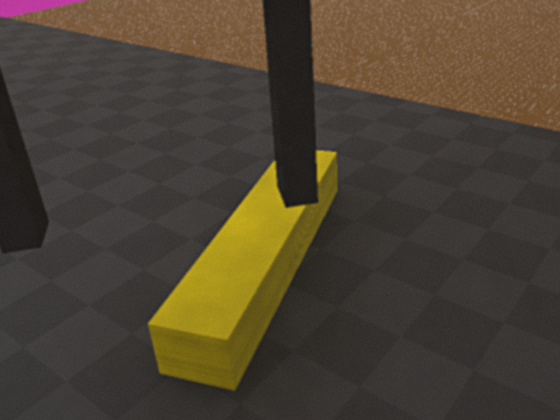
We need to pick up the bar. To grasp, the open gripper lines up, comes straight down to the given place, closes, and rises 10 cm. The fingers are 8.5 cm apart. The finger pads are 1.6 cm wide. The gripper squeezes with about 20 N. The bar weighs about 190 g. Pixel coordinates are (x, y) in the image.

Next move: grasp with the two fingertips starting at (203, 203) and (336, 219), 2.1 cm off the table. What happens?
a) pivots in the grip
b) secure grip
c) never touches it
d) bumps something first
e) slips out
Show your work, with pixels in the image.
Way in: clear.
The fingers overlap it by 0.9 cm from their tips.
Width at the pads: 3.7 cm
Once gripped, the pads press on it head-on.
Weight: about 190 g
Center of mass: (265, 241), 2.2 cm horizontally from the middle of where it's gripped
The pads can hold that.
Answer: b
